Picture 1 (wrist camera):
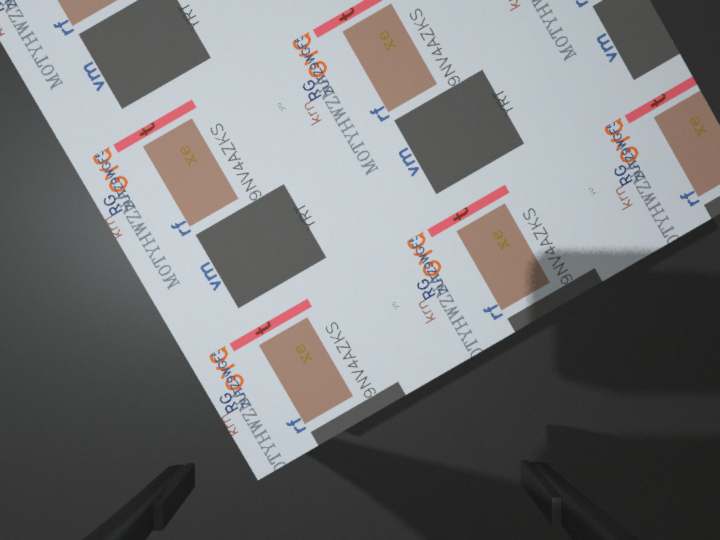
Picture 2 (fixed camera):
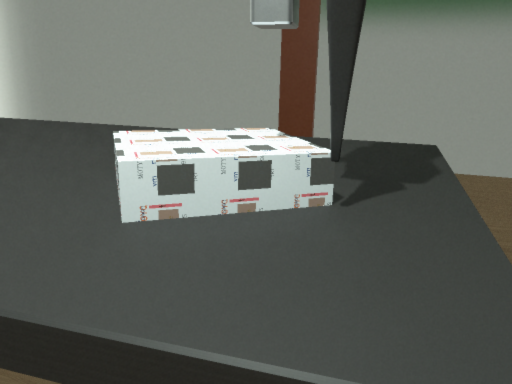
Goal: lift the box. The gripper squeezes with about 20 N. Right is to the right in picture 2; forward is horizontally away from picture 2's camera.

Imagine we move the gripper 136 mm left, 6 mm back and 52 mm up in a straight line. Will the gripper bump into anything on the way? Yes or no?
No
